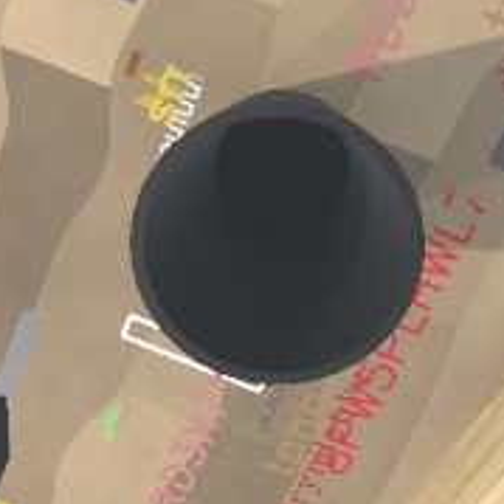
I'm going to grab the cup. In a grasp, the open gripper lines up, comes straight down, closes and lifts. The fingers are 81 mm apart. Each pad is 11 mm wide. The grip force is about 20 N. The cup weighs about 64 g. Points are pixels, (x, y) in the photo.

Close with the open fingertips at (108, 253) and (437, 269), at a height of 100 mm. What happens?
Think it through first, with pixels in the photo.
Way in: clear.
Between the pads: nothing. They close 4 mm short of it.
Answer: The fingers miss it, and close on air.
